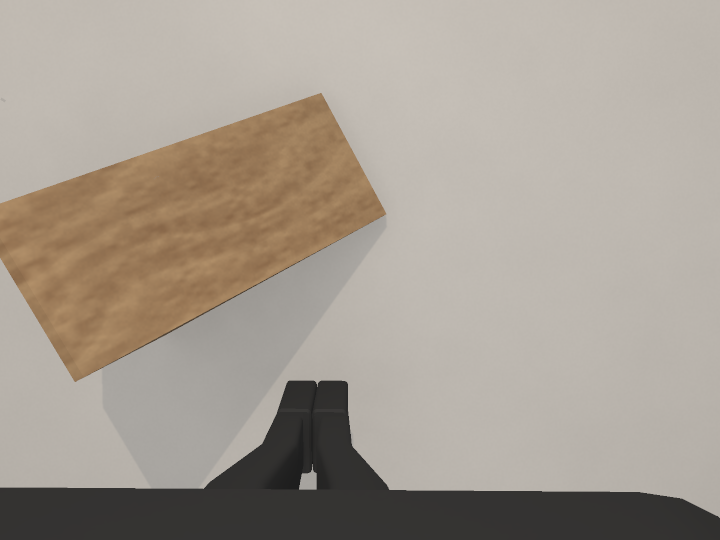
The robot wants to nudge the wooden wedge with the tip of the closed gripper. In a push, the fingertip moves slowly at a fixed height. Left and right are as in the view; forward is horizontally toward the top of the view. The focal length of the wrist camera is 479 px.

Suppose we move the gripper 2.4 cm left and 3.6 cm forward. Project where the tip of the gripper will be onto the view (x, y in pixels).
(219, 270)

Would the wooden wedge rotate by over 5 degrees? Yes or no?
No

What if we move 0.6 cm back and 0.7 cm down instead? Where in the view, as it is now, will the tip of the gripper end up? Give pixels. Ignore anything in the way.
(319, 422)

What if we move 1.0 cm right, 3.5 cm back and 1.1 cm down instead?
(356, 513)

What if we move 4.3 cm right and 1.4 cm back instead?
(484, 463)
